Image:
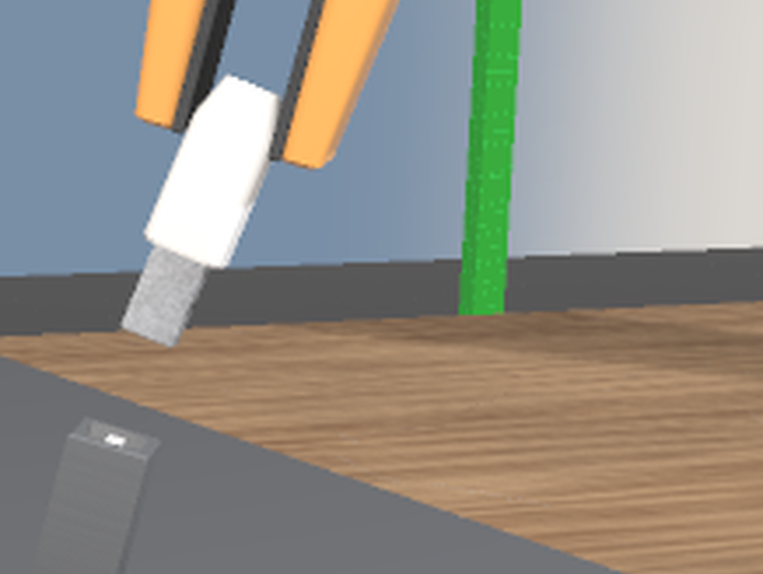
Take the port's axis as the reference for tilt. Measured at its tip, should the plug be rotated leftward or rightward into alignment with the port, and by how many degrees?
Rightward, 8°

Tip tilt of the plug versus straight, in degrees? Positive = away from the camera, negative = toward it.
-5°

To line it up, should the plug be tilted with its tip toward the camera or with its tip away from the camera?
Tilt it 5° with its tip away from the camera.

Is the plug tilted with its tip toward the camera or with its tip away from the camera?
It's tilted 5° with its tip toward the camera.

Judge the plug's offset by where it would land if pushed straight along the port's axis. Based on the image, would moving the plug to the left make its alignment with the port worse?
No

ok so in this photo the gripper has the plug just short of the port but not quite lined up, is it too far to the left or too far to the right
too far to the right

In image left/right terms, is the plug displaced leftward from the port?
No

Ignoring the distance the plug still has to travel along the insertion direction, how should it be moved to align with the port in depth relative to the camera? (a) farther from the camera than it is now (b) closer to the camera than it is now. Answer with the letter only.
b

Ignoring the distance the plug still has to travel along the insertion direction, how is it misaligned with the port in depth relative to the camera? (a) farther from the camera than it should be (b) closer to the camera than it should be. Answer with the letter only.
a
